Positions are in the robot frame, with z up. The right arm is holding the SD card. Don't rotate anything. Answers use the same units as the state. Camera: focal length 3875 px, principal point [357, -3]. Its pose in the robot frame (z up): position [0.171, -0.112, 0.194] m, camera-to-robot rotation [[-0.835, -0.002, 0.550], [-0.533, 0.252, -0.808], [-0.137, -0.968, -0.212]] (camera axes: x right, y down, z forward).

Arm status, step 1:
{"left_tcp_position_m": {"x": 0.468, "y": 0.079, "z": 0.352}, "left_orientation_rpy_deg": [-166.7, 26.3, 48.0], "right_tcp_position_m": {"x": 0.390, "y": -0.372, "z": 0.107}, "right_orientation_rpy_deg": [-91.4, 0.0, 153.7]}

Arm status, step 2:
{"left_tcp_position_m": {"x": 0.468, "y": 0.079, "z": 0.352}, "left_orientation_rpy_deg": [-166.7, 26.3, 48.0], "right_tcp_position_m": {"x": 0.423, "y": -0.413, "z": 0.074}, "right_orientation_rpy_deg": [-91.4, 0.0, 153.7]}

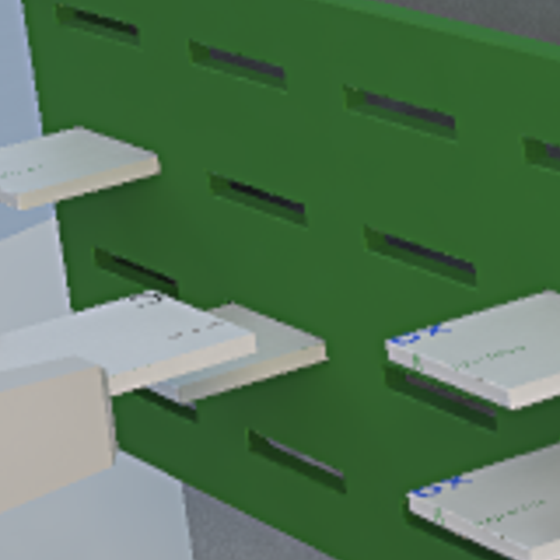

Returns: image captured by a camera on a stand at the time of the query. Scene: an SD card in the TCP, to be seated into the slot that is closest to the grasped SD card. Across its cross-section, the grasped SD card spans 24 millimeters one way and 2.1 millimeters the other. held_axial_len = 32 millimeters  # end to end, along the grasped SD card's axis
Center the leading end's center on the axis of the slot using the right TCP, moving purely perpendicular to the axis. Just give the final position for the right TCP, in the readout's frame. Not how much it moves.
{"x": 0.423, "y": -0.413, "z": 0.074}
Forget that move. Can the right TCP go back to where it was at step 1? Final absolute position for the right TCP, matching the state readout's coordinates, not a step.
{"x": 0.390, "y": -0.372, "z": 0.107}
